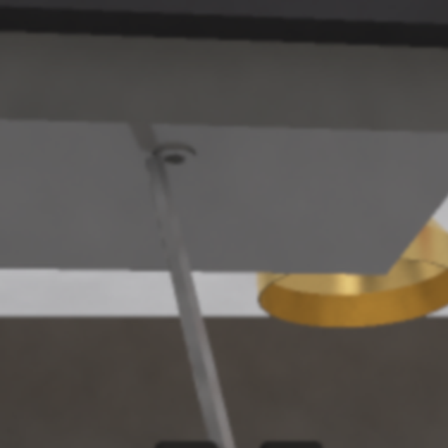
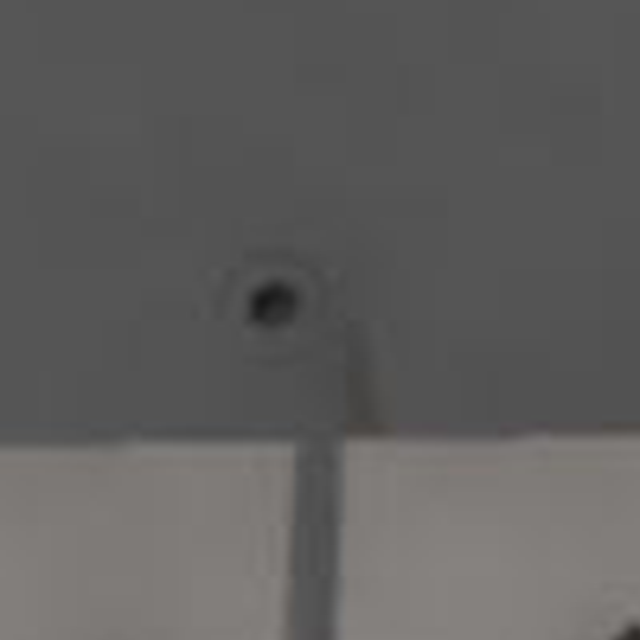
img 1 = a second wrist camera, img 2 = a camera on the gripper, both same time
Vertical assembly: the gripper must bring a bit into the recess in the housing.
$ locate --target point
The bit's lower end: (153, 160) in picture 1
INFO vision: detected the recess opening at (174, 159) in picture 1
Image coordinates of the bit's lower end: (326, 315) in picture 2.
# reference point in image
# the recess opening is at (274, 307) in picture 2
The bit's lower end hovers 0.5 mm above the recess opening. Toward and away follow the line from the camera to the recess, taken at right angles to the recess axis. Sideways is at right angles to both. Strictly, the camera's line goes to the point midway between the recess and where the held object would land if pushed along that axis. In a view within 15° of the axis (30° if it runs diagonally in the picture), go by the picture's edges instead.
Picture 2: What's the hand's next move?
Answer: Tilt the bit's tail end 13.0 degrees to the right and 8.4 degrees toward the viewer, pivoting on its tip. Shift the bit 2.9 mm to the left and 1.5 mm toward the viewer. Then push it straight in.
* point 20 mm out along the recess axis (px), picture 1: (177, 281)
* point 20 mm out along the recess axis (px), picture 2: (318, 431)
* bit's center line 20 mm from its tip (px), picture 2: (316, 505)
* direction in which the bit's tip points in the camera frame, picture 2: [0.10, -0.47, 0.88]
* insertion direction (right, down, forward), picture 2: [-0.06, -0.27, 0.96]
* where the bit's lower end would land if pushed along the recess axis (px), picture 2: (325, 312)
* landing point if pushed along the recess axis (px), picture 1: (153, 157)
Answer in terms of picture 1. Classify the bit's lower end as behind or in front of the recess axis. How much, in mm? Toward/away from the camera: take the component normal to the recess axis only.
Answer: 0.6 mm in front
